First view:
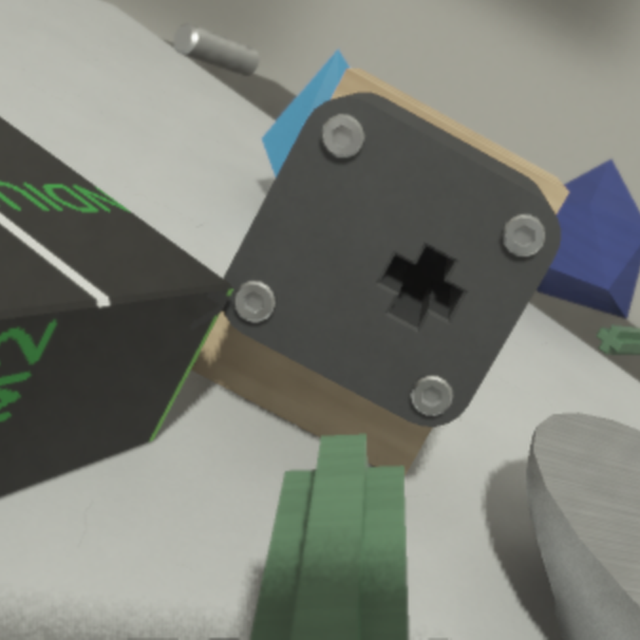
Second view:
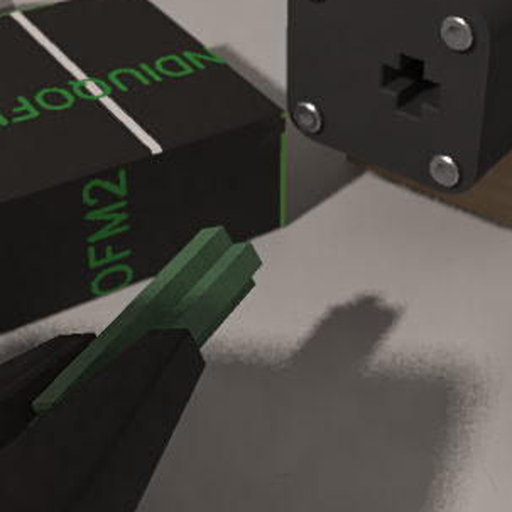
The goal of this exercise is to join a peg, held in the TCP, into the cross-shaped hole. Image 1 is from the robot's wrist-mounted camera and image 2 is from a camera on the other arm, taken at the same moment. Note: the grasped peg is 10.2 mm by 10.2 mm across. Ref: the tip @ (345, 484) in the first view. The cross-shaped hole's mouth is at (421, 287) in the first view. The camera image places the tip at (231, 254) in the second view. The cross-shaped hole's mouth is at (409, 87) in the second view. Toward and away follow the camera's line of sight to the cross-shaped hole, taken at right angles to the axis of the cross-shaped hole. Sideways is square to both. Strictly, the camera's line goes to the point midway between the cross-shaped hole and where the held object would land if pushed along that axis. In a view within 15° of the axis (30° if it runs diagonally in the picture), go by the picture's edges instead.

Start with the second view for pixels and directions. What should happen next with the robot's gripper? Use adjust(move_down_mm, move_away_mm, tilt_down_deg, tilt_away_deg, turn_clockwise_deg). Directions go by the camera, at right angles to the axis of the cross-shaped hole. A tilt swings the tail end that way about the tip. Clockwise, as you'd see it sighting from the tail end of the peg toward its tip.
adjust(-3.7, -6.0, -7, 3, 29)
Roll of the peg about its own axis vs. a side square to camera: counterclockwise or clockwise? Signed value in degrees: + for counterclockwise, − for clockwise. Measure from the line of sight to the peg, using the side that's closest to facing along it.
-28
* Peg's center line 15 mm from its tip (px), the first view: (335, 607)
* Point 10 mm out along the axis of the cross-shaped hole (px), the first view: (417, 308)
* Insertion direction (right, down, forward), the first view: [0.01, -0.14, 0.99]
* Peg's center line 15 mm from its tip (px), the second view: (171, 320)
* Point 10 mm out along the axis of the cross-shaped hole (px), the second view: (375, 112)
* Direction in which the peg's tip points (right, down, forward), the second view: [0.35, -0.50, 0.79]
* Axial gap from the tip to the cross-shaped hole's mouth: 45 mm
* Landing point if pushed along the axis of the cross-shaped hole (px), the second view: (401, 120)
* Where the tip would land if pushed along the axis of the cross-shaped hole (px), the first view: (391, 326)
